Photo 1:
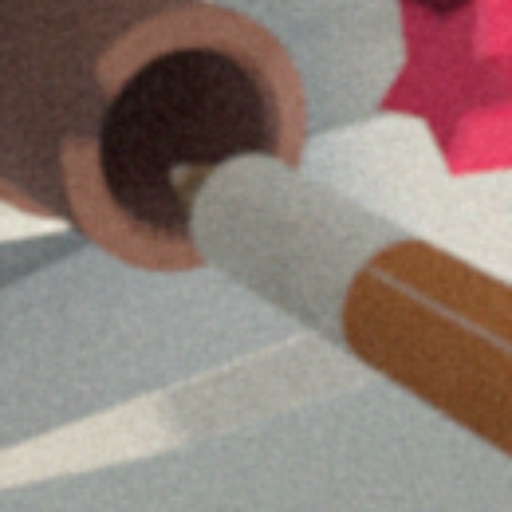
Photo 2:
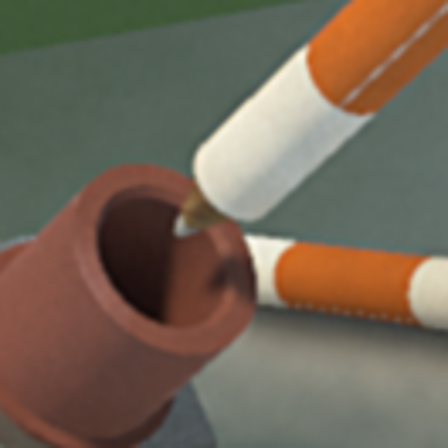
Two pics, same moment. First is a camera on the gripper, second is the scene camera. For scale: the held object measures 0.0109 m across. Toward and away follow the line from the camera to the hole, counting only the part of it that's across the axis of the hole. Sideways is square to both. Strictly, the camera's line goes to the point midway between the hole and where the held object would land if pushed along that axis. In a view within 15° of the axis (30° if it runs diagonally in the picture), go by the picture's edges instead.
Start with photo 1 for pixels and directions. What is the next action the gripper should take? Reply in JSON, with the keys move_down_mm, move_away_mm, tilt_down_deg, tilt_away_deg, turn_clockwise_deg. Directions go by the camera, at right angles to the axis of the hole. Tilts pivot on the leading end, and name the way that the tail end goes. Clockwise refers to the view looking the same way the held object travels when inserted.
{"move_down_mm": -3.1, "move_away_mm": 0.4, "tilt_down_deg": 0, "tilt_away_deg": 0, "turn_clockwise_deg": 0}
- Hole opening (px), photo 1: (188, 141)
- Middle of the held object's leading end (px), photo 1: (176, 173)
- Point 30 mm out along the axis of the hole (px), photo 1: (360, 237)
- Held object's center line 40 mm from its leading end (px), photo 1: (416, 313)
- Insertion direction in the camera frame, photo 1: [-0.41, -0.31, 0.86]
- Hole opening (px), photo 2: (166, 257)
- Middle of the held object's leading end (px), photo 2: (179, 232)
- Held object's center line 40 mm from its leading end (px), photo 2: (356, 64)
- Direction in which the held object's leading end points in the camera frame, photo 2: [-0.50, 0.48, 0.72]
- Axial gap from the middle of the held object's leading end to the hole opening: 1.5 mm
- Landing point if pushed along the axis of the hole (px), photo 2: (172, 238)
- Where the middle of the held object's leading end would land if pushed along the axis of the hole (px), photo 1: (168, 169)
